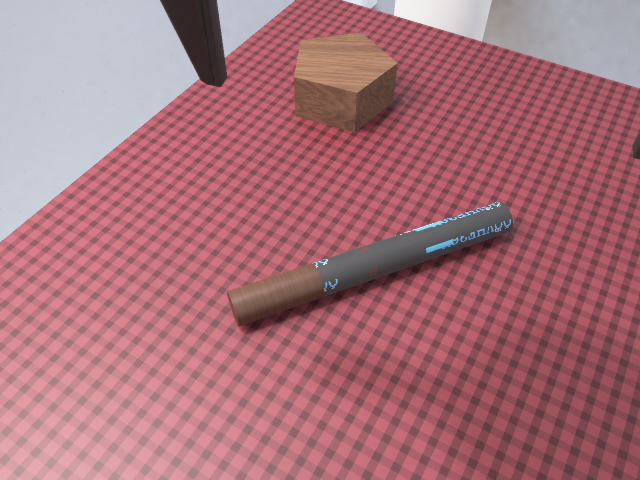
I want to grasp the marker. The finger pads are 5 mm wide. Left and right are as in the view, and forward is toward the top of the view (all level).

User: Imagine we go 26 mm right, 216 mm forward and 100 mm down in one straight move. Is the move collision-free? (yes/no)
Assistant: yes
